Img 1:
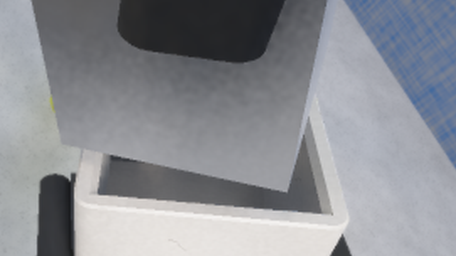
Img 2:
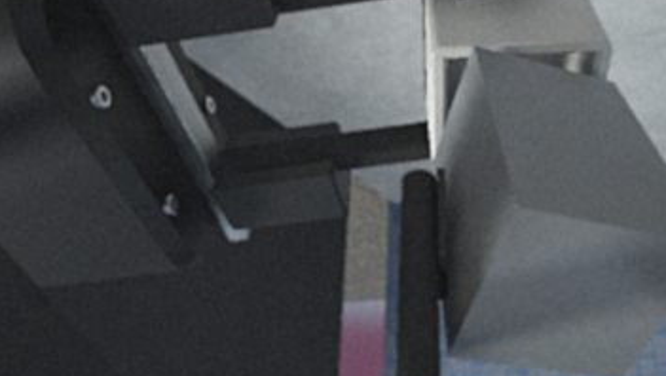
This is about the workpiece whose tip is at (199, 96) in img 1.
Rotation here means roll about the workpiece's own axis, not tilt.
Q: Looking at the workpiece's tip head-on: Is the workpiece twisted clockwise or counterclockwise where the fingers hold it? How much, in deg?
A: counterclockwise, 17°

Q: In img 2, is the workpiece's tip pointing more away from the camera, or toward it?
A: away

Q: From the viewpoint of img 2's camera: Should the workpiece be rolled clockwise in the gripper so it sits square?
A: no

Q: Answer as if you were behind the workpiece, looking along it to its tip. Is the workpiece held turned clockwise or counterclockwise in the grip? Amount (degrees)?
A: clockwise, 17°

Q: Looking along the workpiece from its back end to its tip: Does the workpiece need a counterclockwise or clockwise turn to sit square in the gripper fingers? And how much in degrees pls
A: counterclockwise, 17°
